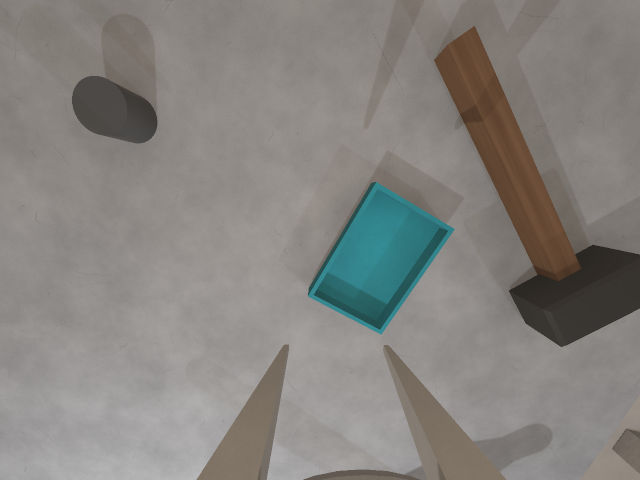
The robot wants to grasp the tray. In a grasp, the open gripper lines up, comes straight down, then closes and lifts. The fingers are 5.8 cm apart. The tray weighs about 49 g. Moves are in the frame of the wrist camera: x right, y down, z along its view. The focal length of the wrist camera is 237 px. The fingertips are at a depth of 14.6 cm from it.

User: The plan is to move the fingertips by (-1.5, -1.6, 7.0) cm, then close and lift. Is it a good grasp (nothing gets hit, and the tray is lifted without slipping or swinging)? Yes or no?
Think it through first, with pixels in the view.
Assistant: Open fingertips: (281, 294) and (345, 295)
Their height above the table: 2.6 cm
Way in: clear.
Between the pads: nothing. They close 0.6 cm short of it.
Answer: No

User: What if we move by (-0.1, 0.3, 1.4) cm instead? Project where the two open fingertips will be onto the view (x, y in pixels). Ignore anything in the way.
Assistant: (289, 342) and (375, 342)
